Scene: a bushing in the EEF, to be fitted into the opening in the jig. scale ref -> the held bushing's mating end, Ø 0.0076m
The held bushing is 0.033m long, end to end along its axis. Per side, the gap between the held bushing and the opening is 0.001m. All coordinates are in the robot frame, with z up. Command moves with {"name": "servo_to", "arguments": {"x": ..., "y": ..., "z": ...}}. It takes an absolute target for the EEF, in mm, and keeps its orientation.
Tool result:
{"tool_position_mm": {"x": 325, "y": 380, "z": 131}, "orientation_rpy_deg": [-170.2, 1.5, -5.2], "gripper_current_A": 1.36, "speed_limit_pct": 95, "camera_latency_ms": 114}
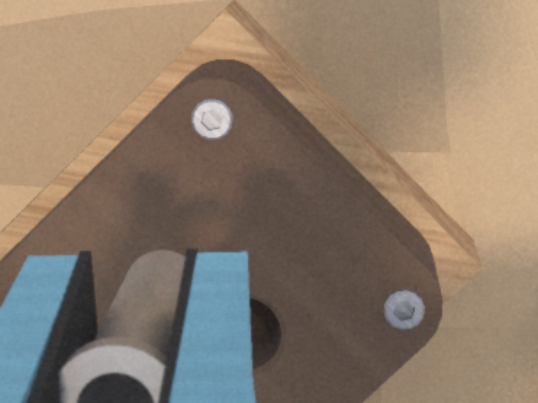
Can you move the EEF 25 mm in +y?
{"name": "servo_to", "arguments": {"x": 325, "y": 405, "z": 131}}
